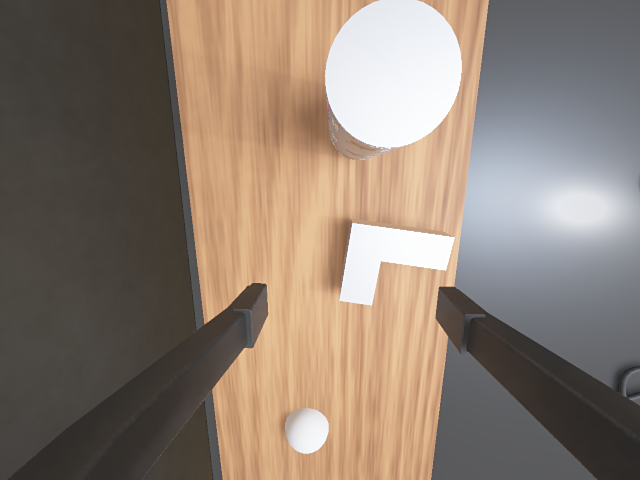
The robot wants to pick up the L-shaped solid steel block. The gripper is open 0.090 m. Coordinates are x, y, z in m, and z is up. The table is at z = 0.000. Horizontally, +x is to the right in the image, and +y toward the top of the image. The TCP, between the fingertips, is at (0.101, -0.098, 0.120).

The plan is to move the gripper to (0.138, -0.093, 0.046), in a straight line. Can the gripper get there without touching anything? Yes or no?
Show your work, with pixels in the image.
Path of the gripper's tip: (351, 301) to (393, 253)
Height above the table: 0.120 m to 0.046 m
Nothing is in the way.
Answer: Yes

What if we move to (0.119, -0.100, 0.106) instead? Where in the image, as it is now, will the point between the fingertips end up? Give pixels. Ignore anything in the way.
(380, 295)

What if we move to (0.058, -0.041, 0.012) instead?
(295, 184)

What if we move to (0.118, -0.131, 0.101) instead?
(375, 335)

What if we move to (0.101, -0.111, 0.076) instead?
(346, 289)
